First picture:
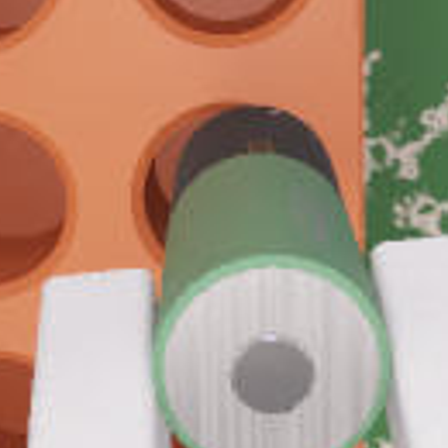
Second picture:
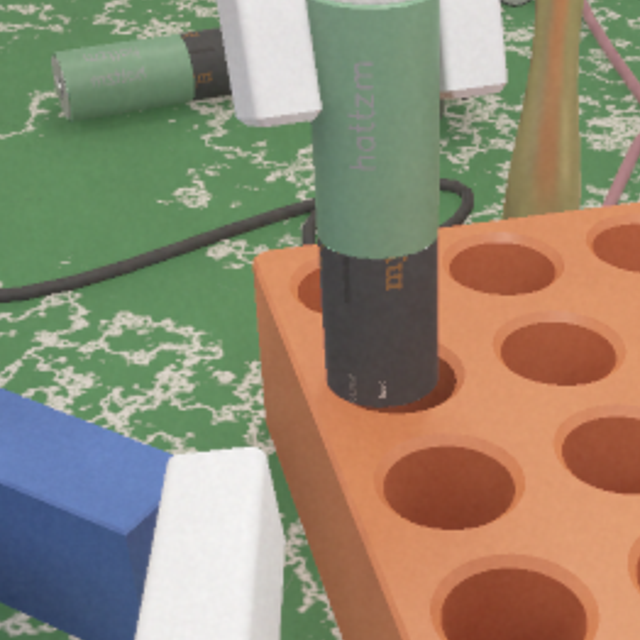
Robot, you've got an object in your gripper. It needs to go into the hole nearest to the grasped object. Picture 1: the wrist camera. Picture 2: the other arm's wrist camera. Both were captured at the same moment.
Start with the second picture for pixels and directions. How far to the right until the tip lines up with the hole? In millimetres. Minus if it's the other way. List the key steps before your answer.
Tip at (382, 378), hole at (396, 372)
Gap along the axis ≈ 0.8 mm
Pushed straight in, it lands at (382, 382)
Its miss has a component of 14.1 px to the left
Scale that way ≈ 5.31 px/mm
Offset = 14.1 / 5.31 = 2.7 mm
Answer: 2.7

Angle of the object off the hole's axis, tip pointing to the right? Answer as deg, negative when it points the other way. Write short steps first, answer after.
Tip at (382, 378)
50 mm back along its center line: (375, 114)
If it were straight, that would be at (380, 122)
The difference has a component of 6.0 px to the left
At about 6.18 px/mm, that's 6.0 / 6.18 = 1.0 mm
Its rear end leans asin(1.0 / 50) = 1° that way, so its tip points to the right
Answer: 1

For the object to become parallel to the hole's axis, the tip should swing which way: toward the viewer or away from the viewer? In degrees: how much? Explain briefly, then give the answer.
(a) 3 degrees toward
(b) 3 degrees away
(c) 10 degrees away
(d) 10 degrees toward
If it were straight, the object would be seen about 55° from end-on
It's seen about 58° from end-on
Its rear end leans 58 - 55 = 3° away from the viewer, so its tip points toward the viewer
Answer: b

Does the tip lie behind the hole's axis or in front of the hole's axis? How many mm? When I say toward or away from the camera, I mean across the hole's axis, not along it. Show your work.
Tip at (382, 378), hole at (396, 372)
Gap along the axis ≈ 0.8 mm
Pushed straight in, it lands at (382, 382)
Its miss has a component of 9.7 px toward the viewer
Scale that way ≈ 3.07 px/mm
Offset = 9.7 / 3.07 = 3.2 mm
Answer: 3.2 mm in front
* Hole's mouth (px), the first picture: (228, 199)
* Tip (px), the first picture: (254, 182)
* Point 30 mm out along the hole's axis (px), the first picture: (229, 247)
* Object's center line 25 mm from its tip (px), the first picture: (259, 232)
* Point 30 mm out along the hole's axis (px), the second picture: (396, 229)
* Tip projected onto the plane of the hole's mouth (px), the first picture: (254, 181)
